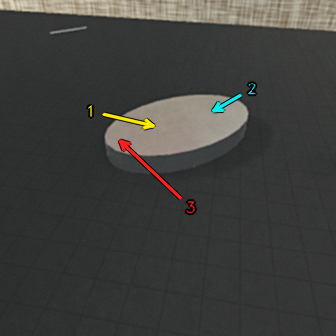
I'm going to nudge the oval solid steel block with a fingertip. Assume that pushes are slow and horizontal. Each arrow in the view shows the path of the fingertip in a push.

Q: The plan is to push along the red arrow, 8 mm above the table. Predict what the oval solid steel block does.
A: It slides, and turns clockwise by about 30° (seen from above).
